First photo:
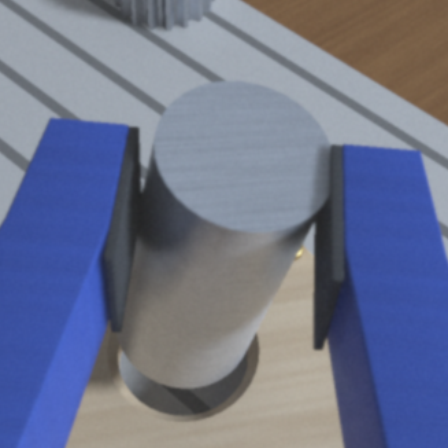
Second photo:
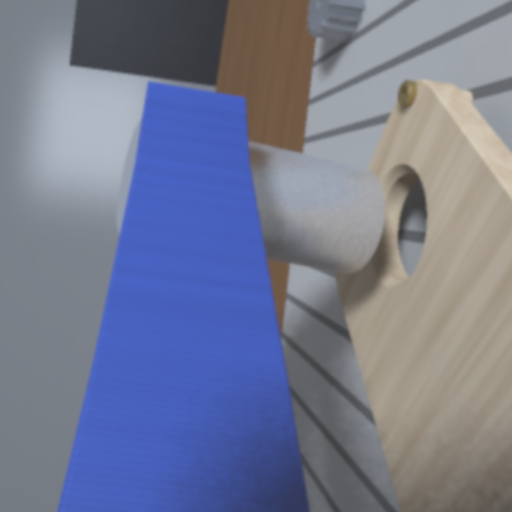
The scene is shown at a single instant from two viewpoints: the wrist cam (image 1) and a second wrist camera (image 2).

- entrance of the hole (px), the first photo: (183, 348)
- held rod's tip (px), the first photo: (183, 322)
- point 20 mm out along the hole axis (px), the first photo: (183, 289)
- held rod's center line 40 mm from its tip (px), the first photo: (232, 190)
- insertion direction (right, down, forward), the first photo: [-0.05, 0.62, 0.78]
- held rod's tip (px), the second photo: (352, 220)
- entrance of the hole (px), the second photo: (395, 225)
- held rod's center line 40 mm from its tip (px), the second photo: (173, 183)
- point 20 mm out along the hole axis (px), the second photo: (304, 213)
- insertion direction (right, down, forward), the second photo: [0.99, 0.13, 0.09]
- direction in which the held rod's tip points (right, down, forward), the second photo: [0.95, 0.20, 0.24]
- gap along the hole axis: 9.5 mm
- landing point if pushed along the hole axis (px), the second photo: (395, 225)
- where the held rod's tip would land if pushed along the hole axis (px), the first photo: (183, 348)

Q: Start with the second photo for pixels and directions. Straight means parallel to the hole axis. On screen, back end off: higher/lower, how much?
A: Higher, 4°

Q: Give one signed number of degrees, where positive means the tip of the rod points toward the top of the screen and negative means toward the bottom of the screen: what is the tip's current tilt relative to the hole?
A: -4

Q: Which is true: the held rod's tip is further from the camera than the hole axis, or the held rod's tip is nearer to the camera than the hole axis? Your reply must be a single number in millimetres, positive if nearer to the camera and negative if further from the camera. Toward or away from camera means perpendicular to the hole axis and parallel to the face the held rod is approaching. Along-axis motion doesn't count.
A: 0.0

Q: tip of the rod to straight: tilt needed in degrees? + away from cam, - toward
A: -9°
